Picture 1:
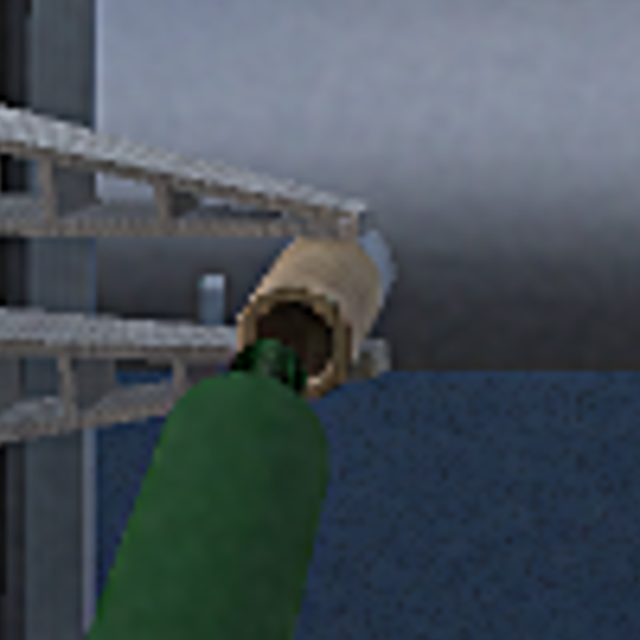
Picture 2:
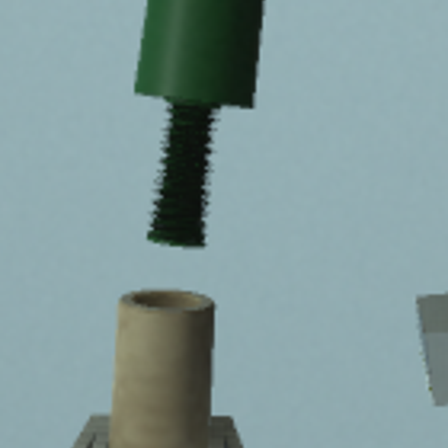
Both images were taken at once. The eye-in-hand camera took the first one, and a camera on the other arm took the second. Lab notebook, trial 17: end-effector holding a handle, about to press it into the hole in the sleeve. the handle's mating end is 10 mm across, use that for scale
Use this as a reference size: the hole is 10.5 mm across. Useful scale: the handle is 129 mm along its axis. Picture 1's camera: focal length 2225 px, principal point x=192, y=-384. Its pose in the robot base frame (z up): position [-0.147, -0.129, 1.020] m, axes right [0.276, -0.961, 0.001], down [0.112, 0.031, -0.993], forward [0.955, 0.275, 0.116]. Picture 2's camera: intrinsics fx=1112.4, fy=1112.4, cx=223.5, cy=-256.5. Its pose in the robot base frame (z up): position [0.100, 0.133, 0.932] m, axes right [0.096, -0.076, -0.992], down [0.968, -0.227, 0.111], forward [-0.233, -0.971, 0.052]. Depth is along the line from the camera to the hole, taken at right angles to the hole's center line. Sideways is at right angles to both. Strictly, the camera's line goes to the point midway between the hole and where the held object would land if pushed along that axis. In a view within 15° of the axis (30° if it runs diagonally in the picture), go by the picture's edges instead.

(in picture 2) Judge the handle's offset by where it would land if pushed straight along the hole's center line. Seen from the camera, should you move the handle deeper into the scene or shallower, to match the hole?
Deeper
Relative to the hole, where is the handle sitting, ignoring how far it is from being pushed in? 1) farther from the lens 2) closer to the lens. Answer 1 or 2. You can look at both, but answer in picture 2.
2
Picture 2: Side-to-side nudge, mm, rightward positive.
-1.0 mm
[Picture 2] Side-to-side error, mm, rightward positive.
1.0 mm
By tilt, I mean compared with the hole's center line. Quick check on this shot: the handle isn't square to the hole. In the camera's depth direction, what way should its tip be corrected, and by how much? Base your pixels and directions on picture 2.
Away from the camera, 4.6°
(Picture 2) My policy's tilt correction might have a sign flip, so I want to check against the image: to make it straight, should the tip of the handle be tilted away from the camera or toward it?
The tip should be tilted away from the camera.
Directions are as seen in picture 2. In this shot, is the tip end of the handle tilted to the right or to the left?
It's tilted to the left.
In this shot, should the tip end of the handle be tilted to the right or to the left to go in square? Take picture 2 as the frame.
It should be tilted to the right.
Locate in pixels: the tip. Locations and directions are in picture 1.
x=268, y=375
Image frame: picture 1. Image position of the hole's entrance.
x=294, y=343
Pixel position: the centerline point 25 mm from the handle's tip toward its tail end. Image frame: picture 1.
x=241, y=468
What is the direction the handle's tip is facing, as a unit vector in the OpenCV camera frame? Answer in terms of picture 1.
[0.16, -0.10, 0.98]
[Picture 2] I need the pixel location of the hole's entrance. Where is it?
x=166, y=299
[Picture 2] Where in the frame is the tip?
x=175, y=243
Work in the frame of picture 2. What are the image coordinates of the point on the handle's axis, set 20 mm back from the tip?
x=192, y=112
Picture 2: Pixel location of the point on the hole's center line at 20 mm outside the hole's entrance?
x=173, y=166
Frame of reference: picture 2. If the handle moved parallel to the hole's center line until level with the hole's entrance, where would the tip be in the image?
x=172, y=302
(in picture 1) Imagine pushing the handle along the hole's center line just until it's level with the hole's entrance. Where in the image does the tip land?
x=282, y=351
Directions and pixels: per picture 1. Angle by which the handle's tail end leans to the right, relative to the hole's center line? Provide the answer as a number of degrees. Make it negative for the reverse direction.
6.5
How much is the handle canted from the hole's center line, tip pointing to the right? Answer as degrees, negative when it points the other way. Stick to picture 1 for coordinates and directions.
-6.5
